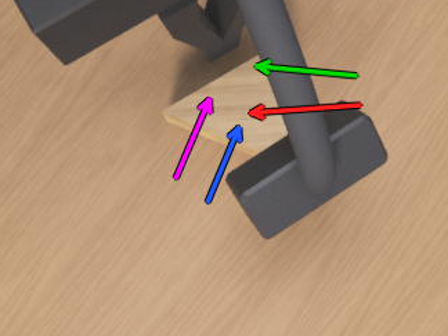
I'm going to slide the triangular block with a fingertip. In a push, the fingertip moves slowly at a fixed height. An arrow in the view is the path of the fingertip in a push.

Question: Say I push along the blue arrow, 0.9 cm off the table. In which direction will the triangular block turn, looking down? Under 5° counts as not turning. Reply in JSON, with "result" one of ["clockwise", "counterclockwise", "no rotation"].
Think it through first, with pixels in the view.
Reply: The push goes from (207, 201) to (238, 128).
In the view, it goes mostly up.
The center of mass is at (245, 110).
The push's line passes through the center of mass.
Pushing up, through the center of mass, slides it with almost no turn.
Answer: {"result": "no rotation"}
